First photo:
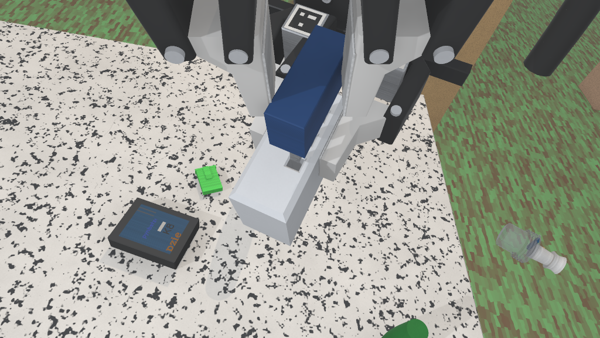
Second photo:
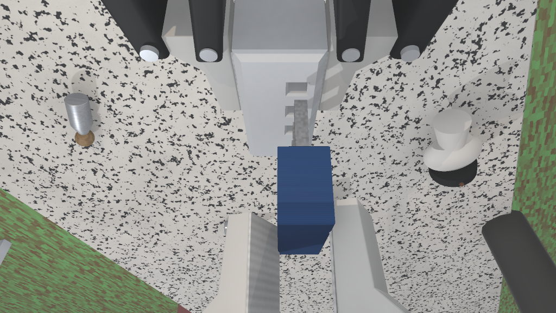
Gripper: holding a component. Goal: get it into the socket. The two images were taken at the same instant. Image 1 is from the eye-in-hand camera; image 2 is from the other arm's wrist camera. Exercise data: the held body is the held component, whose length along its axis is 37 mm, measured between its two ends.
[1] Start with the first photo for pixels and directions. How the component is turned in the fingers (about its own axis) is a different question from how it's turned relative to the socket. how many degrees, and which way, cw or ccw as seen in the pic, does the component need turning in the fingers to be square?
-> 24.5° ccw

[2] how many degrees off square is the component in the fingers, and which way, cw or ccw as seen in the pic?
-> 24.5° cw

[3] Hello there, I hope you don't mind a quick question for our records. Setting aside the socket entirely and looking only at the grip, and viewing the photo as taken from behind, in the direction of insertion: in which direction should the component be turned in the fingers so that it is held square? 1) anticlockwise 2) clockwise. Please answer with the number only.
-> 1

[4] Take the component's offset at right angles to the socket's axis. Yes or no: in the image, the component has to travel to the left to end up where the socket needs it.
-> Yes
